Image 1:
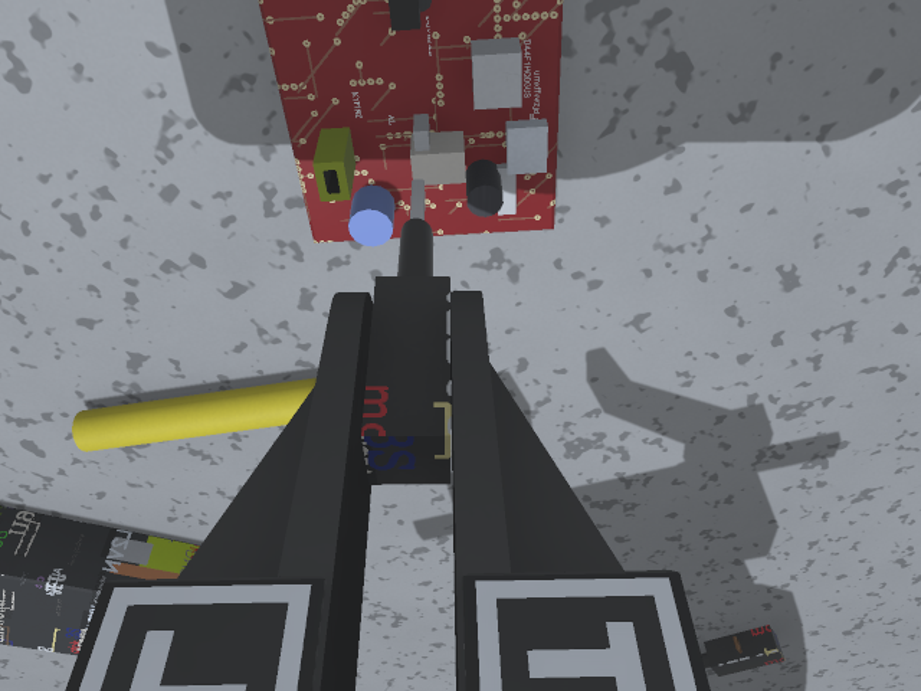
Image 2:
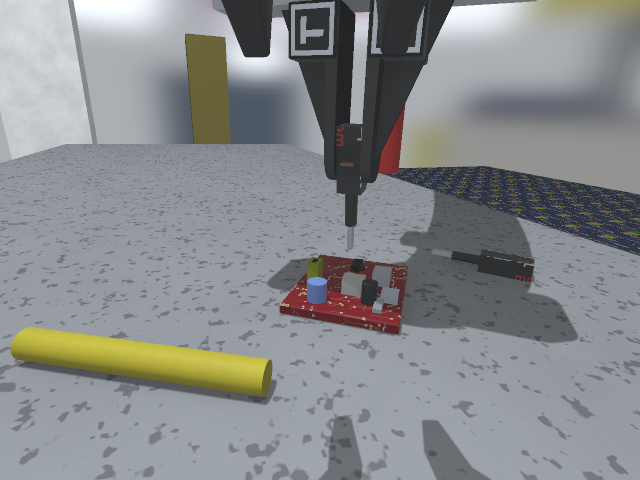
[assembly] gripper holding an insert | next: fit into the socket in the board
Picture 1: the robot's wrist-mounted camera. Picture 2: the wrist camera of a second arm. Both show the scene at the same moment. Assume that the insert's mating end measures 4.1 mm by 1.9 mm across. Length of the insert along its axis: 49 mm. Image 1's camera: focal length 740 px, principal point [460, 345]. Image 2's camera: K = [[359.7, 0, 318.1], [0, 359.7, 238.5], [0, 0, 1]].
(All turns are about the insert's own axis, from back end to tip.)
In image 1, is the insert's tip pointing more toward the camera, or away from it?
away
